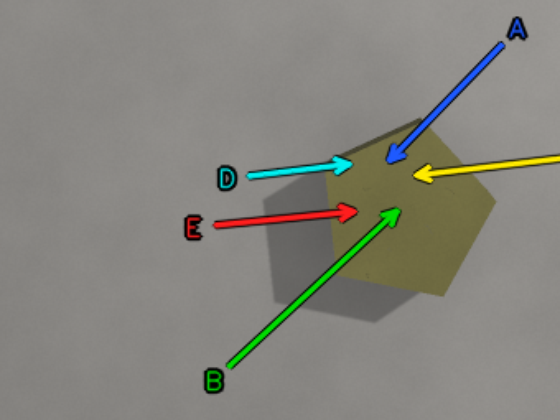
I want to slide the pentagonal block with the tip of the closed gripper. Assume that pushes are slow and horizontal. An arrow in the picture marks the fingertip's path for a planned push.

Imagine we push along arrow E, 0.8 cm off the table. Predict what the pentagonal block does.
It slides along with almost no turn.
